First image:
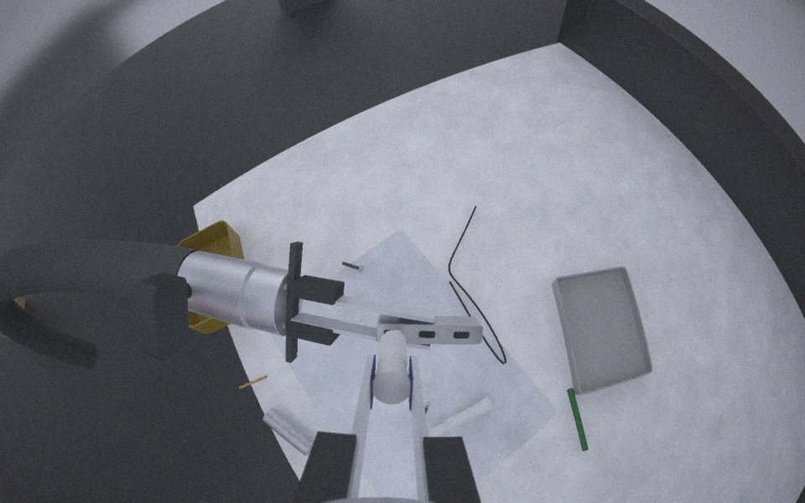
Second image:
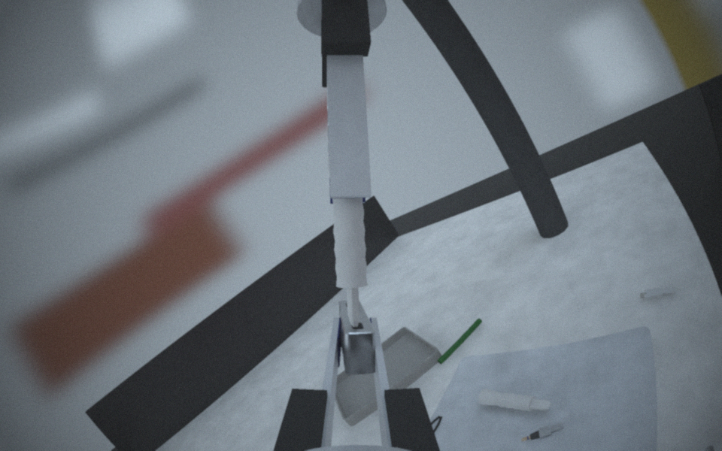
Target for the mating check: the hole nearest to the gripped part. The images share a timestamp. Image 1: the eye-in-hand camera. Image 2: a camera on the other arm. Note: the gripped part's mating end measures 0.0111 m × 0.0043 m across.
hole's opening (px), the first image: (392, 333)
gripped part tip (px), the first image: (393, 331)
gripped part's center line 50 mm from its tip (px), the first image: (392, 359)
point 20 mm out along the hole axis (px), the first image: (391, 344)
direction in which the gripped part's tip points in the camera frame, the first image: [-0.01, -0.11, 0.99]
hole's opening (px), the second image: (357, 325)
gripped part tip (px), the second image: (354, 325)
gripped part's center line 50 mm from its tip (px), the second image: (349, 228)
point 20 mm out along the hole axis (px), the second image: (356, 288)
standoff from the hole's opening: 0.2 mm
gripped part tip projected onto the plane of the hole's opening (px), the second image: (354, 325)
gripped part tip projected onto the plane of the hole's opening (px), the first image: (393, 331)
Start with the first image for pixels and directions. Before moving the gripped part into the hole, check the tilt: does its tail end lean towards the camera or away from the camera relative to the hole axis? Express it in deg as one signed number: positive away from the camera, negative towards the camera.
-2.1
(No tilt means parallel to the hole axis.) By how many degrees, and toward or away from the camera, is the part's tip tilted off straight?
2.1 degrees, away from the camera.
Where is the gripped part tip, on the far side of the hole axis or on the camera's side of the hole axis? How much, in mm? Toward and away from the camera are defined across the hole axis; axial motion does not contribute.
camera's side, 1.5 mm
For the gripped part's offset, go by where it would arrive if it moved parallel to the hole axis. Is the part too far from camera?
No
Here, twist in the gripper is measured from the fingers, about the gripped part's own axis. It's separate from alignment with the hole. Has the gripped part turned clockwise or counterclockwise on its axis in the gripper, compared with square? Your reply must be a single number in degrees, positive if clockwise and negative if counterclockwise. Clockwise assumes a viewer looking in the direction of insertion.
-8.9
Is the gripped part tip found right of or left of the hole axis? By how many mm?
right, 1.1 mm
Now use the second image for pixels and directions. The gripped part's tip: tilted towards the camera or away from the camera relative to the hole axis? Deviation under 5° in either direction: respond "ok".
ok
